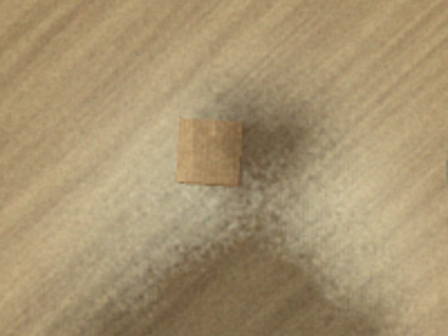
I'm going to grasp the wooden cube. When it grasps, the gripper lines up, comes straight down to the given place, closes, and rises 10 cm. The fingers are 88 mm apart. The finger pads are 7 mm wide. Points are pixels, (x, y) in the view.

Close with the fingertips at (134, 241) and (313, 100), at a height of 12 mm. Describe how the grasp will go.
It slips out as the fingers close.
